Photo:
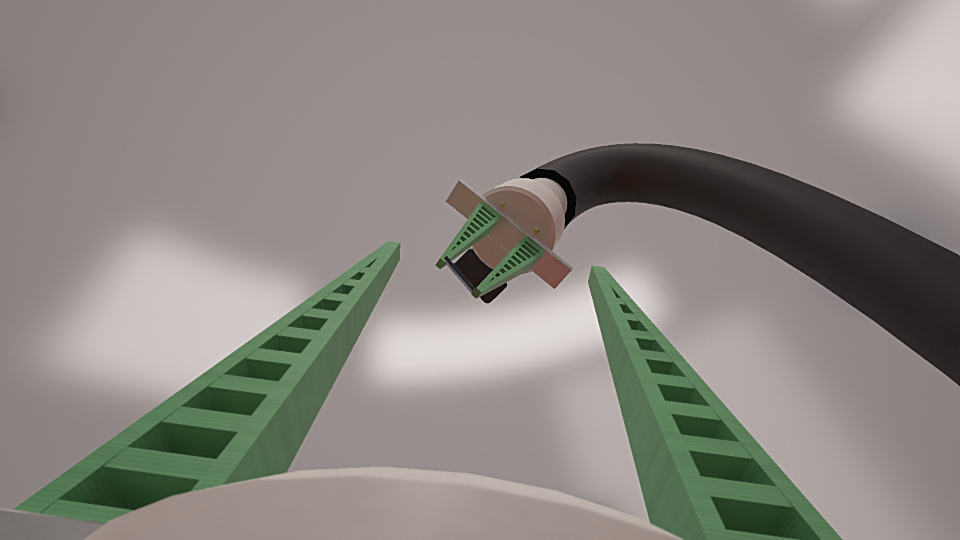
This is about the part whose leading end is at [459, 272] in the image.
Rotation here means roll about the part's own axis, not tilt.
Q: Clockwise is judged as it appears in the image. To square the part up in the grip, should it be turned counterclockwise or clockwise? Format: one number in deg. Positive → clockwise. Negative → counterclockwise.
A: -10
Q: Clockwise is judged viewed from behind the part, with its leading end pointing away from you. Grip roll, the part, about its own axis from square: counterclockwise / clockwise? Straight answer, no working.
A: Counterclockwise
